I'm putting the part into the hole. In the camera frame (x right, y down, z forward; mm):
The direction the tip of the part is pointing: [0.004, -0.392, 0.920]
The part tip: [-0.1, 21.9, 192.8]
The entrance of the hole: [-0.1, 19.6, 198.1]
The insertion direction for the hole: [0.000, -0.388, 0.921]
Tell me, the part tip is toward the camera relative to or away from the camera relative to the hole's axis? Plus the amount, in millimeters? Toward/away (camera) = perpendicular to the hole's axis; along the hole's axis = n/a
away, 0.1 mm
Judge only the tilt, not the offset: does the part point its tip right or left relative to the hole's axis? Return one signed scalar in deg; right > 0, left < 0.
0.2
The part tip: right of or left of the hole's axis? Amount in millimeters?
0.0 mm
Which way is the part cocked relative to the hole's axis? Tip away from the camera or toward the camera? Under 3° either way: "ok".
ok
